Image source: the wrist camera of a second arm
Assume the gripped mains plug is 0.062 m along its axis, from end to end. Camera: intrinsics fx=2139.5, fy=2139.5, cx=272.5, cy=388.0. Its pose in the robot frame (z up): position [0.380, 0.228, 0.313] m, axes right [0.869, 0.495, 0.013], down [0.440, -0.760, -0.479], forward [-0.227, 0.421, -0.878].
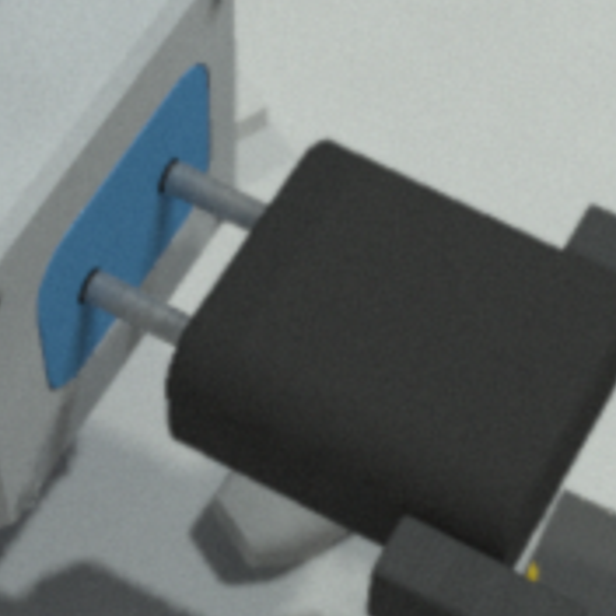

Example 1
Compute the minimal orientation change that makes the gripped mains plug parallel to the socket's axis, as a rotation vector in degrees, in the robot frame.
[0, 0, 0]

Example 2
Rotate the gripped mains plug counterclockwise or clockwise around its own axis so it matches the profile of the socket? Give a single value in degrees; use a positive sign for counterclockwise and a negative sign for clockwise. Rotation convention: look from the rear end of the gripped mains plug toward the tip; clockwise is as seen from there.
0

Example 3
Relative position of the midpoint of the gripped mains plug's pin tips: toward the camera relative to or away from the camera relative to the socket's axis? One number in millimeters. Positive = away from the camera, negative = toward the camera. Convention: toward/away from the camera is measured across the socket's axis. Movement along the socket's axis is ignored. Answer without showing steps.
0

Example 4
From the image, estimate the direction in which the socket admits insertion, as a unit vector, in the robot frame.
[-1.00, 0.00, 0.00]

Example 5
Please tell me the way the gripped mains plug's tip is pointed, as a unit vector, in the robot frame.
[-1.00, 0.00, 0.00]

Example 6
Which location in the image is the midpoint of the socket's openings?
(128, 230)

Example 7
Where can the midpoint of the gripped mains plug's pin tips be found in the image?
(131, 229)

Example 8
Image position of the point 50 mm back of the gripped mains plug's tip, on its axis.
(484, 404)

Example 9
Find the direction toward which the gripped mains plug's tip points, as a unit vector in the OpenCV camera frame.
[-0.87, -0.44, 0.23]

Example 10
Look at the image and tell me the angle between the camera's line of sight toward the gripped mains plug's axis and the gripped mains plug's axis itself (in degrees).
72°

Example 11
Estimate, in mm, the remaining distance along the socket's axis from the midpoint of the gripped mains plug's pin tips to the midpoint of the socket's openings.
0 mm

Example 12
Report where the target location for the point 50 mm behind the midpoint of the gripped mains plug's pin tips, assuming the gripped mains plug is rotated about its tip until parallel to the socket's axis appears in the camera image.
(484, 404)

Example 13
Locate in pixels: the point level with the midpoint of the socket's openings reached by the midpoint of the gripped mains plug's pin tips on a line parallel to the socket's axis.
(130, 229)
